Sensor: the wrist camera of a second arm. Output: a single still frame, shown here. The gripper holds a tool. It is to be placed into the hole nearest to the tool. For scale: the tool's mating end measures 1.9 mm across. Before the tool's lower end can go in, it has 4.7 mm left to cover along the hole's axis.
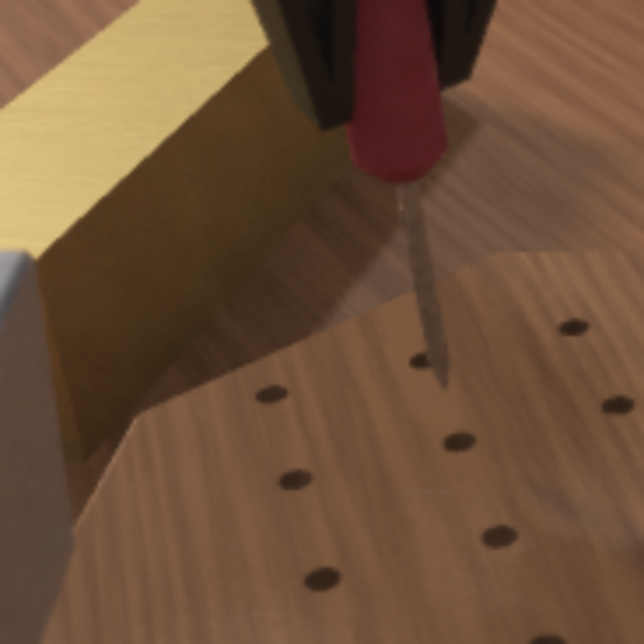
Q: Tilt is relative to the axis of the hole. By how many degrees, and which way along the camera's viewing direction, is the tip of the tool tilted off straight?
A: 3.0° toward the camera

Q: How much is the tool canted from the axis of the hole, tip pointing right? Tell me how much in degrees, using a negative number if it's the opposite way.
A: 1.9

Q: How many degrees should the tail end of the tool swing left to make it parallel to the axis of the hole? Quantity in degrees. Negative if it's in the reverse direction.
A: -1.9
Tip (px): (444, 390)
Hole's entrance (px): (459, 442)
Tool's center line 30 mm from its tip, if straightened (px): (398, 69)
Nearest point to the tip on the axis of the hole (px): (452, 397)
